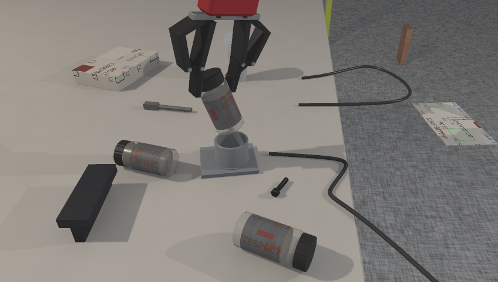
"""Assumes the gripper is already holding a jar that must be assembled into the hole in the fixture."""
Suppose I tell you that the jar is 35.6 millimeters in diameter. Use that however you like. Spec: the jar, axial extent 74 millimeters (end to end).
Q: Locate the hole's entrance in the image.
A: [231, 139]
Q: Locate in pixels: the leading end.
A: [230, 127]
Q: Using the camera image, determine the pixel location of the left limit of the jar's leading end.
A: [219, 131]
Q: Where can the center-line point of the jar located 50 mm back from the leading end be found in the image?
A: [215, 93]
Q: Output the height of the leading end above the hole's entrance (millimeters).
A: 18.0 mm
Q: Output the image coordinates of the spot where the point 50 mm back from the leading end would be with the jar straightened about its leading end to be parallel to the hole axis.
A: [229, 90]
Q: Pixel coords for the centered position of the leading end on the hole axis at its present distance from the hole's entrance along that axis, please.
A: [230, 127]
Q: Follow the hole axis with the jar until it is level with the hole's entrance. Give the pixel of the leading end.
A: [231, 139]
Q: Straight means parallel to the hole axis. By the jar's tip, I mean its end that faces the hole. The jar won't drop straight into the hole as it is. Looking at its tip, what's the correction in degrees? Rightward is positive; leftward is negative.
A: -19°
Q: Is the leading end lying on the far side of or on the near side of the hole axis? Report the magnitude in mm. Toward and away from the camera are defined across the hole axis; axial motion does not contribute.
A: Unclear from this view: probably between 6.0 mm to the near side and 4.0 mm to the far side. A closer look or another angle would help.
